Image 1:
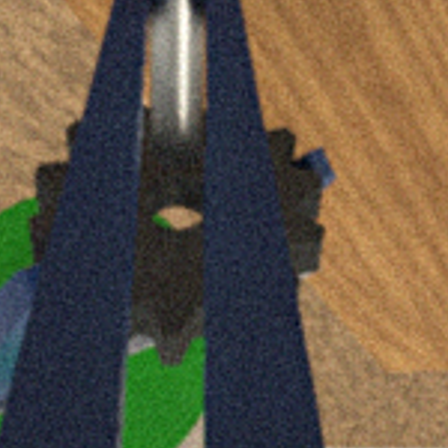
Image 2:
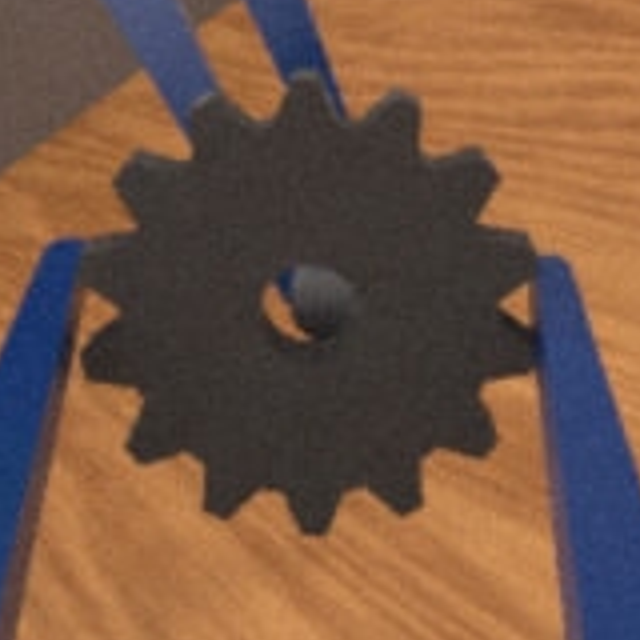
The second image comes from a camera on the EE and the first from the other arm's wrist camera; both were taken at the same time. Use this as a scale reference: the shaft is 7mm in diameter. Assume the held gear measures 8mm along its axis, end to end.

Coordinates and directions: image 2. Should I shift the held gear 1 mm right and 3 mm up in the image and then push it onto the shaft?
No. That move goes the wrong way. Shift the held gear 1 mm right and 3 mm down in the image. Then slide it straight on.
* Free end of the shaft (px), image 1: (176, 148)
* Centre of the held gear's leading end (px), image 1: (177, 201)
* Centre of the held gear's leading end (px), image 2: (311, 294)
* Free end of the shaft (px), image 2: (325, 306)
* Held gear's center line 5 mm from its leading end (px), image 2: (310, 307)
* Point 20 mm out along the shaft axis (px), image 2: (320, 359)
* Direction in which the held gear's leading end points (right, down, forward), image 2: [-0.03, -0.24, 0.97]
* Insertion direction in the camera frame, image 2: [-0.02, -0.23, 0.97]
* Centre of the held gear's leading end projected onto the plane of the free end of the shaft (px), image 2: (313, 276)
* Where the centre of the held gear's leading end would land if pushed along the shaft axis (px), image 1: (177, 167)
